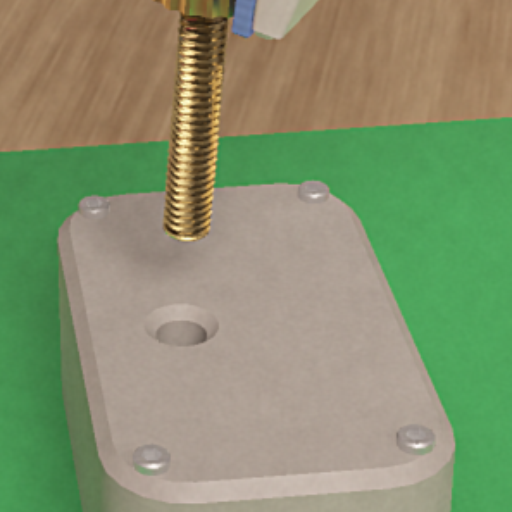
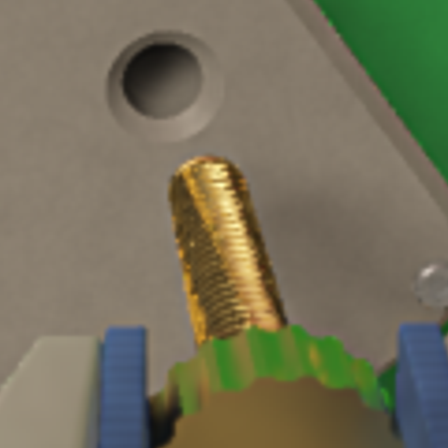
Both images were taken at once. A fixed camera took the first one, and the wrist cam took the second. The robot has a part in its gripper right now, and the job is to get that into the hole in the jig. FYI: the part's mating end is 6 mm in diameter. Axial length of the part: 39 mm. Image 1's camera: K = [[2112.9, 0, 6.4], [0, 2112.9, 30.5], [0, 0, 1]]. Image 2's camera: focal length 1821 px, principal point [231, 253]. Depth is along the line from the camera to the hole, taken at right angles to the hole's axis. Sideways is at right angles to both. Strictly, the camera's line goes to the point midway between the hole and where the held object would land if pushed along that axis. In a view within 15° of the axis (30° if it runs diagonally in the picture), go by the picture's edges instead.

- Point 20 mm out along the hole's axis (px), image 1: [181, 185]
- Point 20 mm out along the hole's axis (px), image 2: [212, 195]
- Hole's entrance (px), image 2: [165, 87]
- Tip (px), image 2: [207, 190]
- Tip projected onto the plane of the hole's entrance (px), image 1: [185, 308]
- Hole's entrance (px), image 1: [181, 324]
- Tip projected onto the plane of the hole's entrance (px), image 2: [181, 129]
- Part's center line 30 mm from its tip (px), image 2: [259, 404]
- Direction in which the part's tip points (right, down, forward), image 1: [-0.03, 0.88, 0.48]
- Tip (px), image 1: [186, 229]
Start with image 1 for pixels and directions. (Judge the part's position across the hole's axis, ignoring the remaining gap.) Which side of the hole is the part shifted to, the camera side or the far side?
The far side, 3.7 mm.
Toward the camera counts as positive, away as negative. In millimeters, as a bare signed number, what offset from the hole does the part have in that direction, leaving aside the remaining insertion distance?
-3.7
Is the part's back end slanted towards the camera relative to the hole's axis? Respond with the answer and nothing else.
Yes
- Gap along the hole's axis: 11.6 mm
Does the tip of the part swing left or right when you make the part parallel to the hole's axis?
Right
